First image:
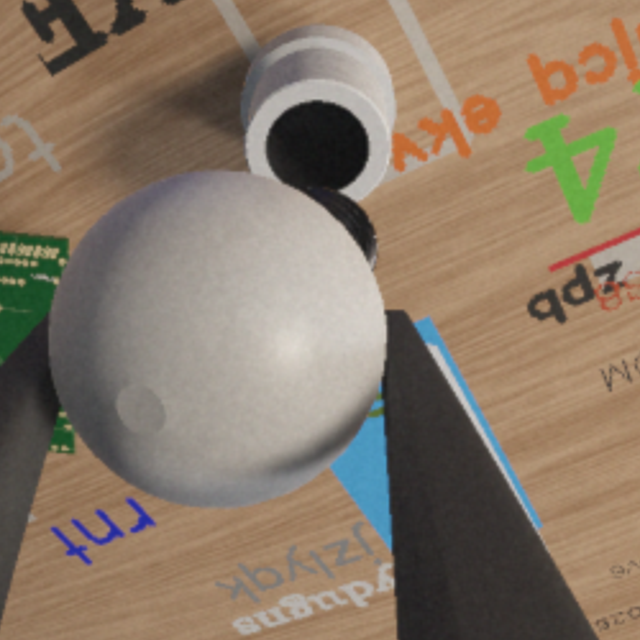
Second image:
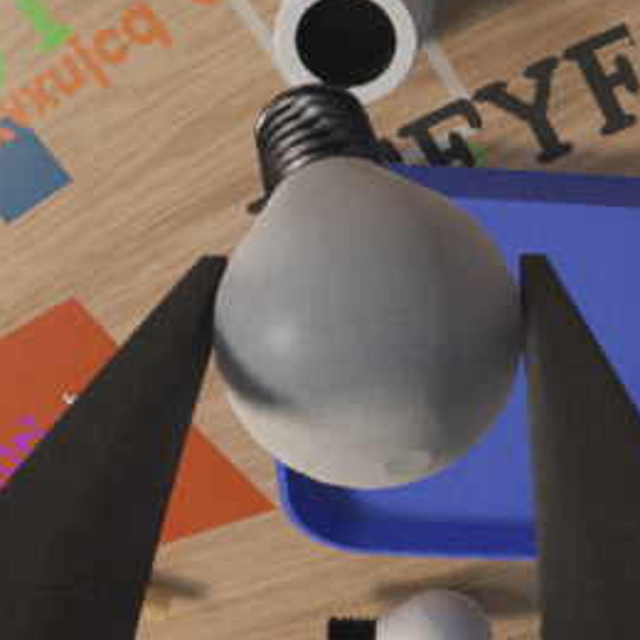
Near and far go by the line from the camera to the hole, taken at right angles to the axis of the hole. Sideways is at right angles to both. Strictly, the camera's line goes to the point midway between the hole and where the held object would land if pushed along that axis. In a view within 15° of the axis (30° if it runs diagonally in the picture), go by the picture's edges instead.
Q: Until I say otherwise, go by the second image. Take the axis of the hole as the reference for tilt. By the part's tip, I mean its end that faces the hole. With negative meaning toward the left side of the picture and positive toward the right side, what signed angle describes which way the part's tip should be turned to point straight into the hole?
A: +20.7°
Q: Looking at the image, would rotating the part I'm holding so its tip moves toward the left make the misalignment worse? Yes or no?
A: Yes
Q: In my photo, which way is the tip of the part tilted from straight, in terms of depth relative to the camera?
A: Toward the camera
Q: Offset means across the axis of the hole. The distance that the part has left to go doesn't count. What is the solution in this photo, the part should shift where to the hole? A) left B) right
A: B
